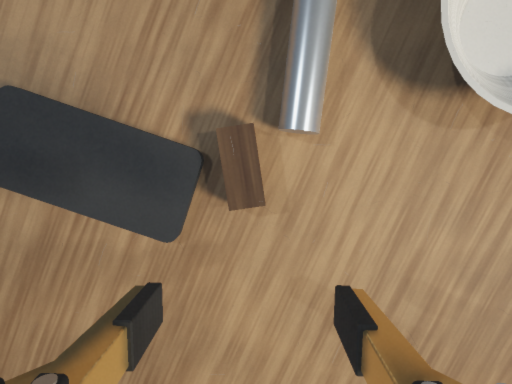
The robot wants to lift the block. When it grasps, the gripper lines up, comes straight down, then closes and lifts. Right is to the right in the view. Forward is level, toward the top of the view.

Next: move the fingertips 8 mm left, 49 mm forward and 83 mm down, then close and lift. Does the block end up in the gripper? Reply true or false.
true
